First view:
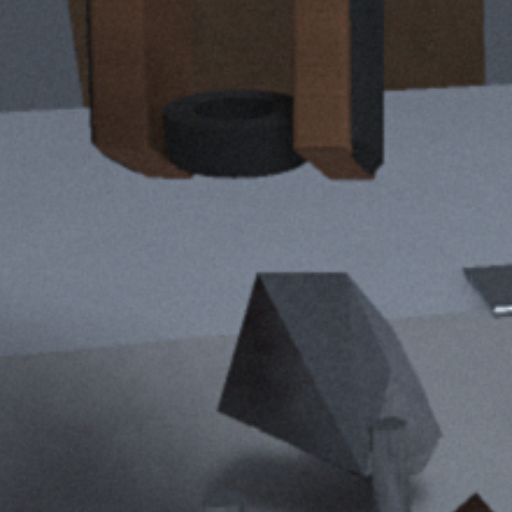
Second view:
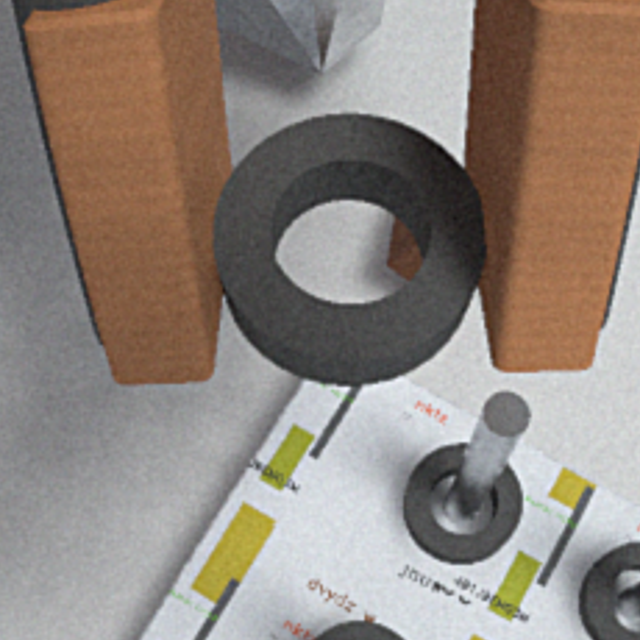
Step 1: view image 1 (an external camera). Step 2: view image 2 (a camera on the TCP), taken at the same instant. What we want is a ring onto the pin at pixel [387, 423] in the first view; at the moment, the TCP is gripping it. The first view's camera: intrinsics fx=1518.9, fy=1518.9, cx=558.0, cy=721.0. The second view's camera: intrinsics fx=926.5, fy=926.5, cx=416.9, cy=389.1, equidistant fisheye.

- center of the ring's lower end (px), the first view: [240, 157]
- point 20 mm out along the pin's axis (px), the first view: [380, 309]
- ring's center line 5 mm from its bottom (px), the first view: [237, 124]
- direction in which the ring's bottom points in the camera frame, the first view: [-0.03, 0.80, 0.60]
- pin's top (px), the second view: [506, 414]
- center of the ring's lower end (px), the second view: [348, 265]
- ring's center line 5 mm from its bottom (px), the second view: [349, 241]
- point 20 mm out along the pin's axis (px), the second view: [533, 357]
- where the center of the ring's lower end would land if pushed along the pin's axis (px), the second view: [350, 422]
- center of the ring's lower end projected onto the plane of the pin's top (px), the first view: [268, 421]
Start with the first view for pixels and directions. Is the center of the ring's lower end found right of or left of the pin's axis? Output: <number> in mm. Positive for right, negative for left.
-20.4
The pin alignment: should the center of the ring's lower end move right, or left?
right
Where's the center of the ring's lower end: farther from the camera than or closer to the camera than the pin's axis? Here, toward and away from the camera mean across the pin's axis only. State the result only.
farther
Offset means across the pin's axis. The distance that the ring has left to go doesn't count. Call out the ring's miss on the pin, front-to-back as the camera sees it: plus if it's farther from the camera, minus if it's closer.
+4.1 mm
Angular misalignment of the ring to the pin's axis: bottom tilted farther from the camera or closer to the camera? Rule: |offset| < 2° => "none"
farther
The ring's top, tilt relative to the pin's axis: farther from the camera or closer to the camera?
closer
